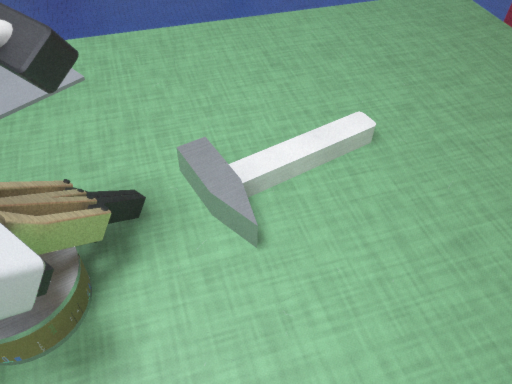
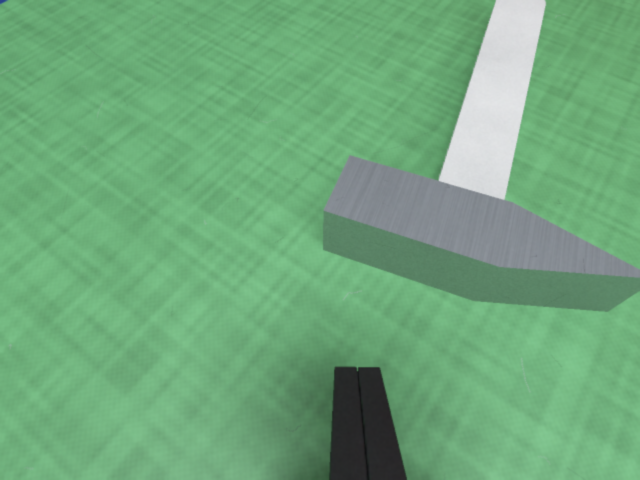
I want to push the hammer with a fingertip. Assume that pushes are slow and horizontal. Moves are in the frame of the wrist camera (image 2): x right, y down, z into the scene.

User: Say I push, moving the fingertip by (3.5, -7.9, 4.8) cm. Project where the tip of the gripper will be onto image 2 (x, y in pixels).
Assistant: (429, 162)

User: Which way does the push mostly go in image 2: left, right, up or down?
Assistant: up

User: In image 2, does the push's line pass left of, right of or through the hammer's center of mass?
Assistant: Left of it

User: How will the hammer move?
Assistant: It slides, and turns clockwise by about 50° (seen from above).

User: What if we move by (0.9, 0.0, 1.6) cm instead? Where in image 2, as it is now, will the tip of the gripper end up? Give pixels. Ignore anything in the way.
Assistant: (377, 375)

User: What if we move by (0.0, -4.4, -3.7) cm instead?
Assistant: (370, 251)

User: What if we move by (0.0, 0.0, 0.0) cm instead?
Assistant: (355, 391)

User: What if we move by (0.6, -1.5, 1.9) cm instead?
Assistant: (367, 329)
